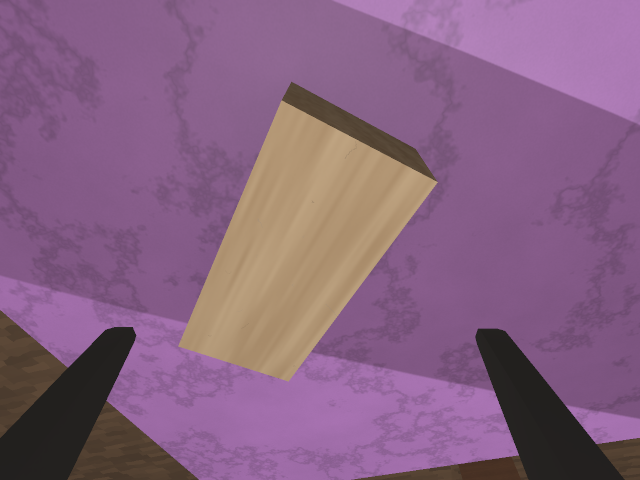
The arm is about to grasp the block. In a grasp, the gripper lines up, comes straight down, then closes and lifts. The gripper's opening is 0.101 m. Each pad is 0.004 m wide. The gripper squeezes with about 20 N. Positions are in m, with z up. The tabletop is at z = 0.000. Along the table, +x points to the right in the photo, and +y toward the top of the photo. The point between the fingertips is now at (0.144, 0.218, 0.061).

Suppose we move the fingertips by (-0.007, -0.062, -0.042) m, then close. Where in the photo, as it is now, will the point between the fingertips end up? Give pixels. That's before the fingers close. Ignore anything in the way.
(297, 352)

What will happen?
It slips out as the fingers close.

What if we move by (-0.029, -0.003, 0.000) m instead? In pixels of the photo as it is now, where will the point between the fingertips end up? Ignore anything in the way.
(208, 338)

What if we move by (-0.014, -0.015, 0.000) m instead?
(261, 364)

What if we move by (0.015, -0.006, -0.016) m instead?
(351, 307)

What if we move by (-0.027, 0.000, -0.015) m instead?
(224, 294)

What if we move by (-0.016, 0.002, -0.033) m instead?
(266, 260)

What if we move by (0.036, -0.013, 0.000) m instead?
(417, 362)

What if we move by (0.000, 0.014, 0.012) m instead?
(299, 330)
